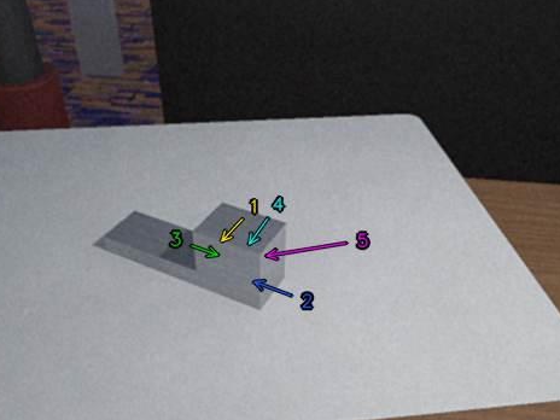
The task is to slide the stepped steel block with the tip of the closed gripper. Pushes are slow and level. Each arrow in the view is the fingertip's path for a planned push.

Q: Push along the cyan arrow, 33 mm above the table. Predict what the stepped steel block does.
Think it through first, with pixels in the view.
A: The push goes from (267, 218) to (249, 243).
In the view, it goes mostly down.
The center of mass is at (214, 252). Projected to the push's height, it's at (214, 238).
The push's line passes right of the center of mass.
Pushing down, right of the center of mass, turns it clockwise.
Answer: It slides, and turns clockwise by about 15° (seen from above).
